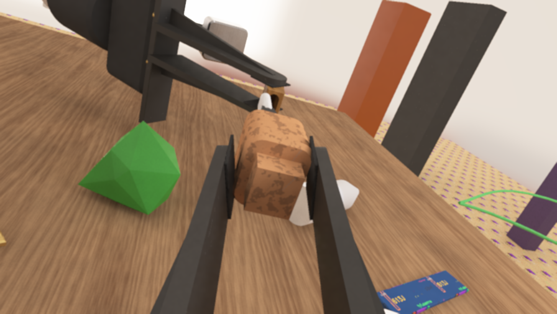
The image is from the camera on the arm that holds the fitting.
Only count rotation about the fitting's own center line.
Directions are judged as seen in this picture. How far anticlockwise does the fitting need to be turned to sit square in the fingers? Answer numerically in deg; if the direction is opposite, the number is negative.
16.2
